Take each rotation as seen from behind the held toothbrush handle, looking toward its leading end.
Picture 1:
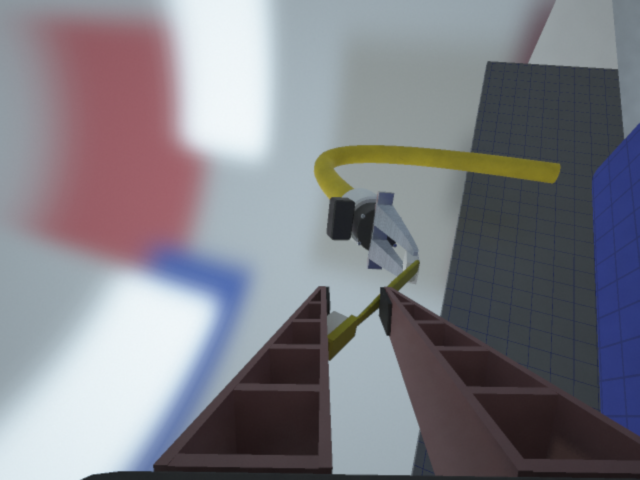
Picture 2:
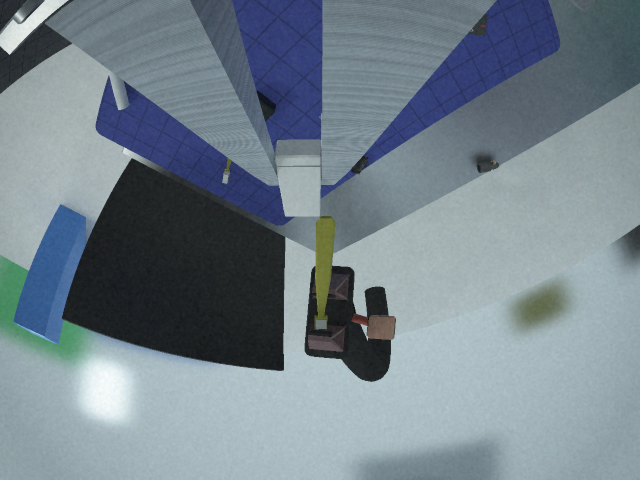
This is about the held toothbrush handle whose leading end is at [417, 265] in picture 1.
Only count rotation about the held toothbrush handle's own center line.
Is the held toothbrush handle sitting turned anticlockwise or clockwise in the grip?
Clockwise

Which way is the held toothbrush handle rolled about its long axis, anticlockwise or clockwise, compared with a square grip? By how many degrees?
Clockwise, 8°
